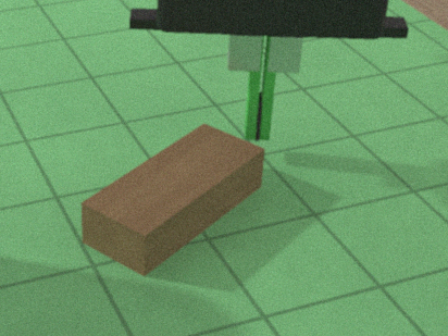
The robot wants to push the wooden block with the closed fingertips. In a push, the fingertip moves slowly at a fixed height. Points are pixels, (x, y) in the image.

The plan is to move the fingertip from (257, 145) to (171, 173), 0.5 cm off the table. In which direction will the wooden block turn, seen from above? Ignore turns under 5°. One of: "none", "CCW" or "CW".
CCW
